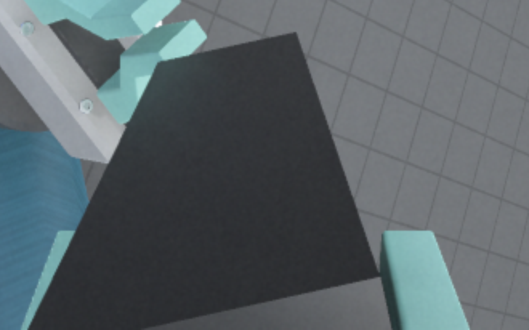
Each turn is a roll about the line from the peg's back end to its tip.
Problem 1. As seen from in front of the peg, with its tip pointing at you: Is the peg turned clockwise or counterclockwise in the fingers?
Clockwise
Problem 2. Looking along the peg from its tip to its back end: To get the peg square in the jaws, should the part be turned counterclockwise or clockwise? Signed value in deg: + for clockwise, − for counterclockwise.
-12
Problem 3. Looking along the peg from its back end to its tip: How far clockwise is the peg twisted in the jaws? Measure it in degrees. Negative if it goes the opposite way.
-12
